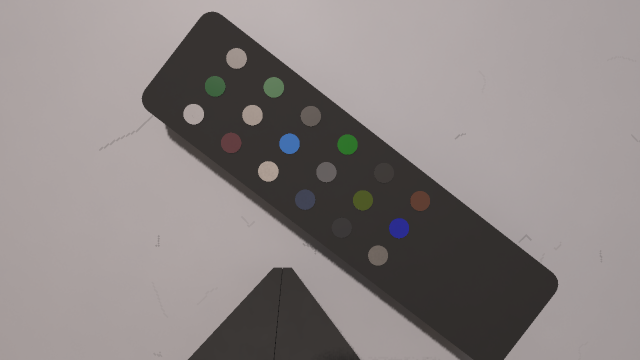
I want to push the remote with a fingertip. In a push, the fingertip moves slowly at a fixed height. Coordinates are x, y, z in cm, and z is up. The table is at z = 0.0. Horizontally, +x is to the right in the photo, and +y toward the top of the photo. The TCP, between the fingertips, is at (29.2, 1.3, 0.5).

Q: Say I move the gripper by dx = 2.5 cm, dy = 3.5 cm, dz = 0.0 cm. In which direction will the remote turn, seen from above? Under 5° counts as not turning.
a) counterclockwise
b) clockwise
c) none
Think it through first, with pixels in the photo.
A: The push goes from (283, 283) to (349, 191).
In the photo, it goes mostly up.
The center of mass is at (351, 192).
The push's line passes through the center of mass.
Pushing up, through the center of mass, slides it with almost no turn.
Answer: c

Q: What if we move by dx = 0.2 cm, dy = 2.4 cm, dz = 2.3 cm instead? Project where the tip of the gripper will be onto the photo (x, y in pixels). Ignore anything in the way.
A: (285, 228)
